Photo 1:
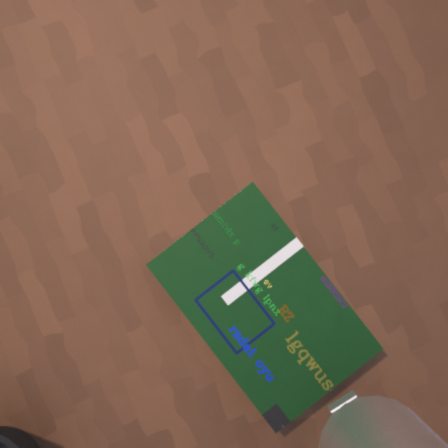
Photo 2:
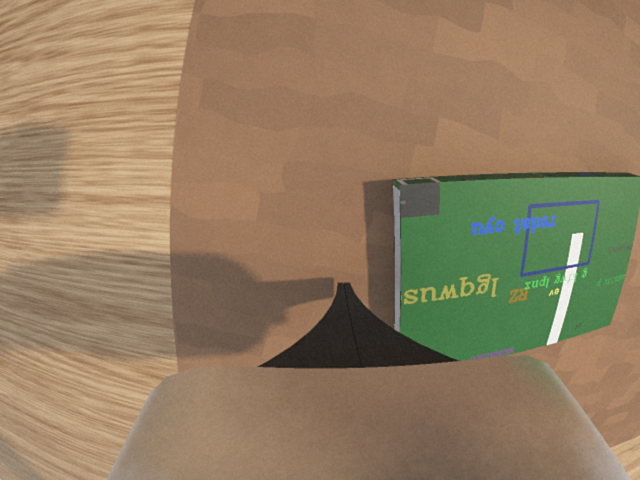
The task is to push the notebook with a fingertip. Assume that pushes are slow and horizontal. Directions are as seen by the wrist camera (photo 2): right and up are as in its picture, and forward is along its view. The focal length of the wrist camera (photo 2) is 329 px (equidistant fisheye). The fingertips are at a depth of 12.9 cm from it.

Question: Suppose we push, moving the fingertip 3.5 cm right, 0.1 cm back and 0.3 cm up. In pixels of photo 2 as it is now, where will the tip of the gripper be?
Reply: (429, 283)

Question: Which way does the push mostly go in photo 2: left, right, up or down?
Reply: right

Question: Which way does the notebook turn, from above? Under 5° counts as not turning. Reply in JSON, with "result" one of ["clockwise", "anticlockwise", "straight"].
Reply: {"result": "straight"}
